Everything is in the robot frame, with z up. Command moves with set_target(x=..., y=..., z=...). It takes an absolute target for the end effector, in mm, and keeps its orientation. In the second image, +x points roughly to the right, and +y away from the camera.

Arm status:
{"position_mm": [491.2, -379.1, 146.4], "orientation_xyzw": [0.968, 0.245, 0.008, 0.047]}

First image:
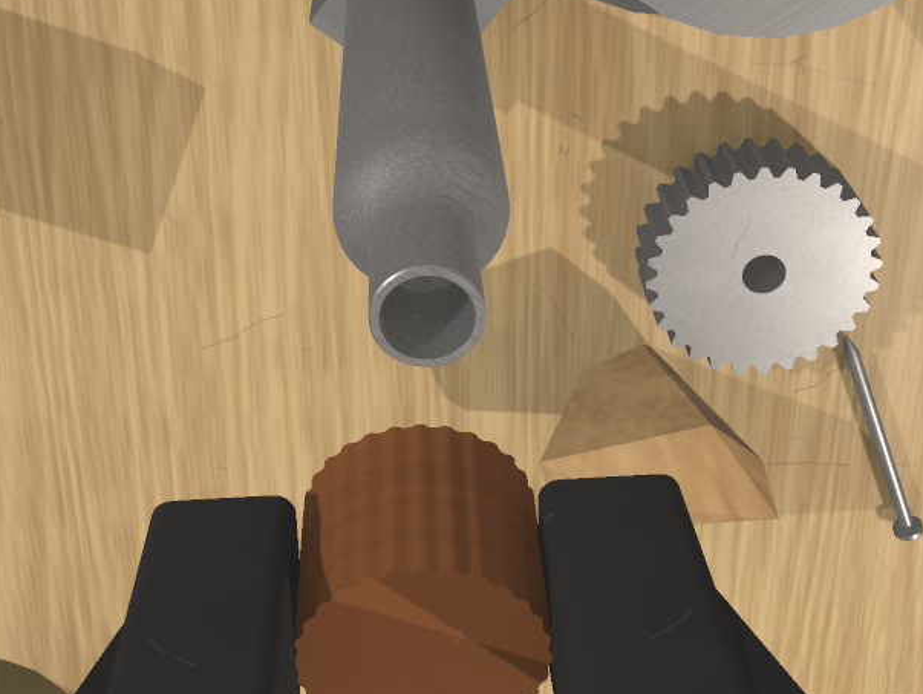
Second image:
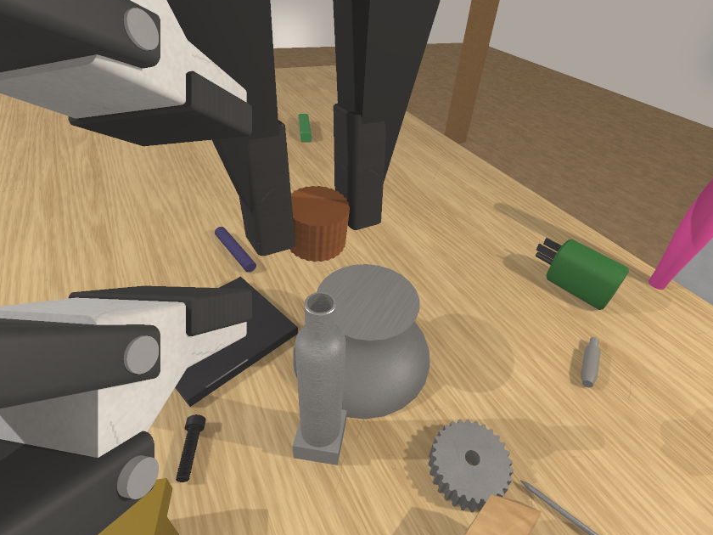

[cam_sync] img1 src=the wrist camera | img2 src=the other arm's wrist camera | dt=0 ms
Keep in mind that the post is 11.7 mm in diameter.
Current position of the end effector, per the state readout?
[491.2, -379.1, 146.4]

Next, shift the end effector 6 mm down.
set_target(x=491.2, y=-379.1, z=140.4)
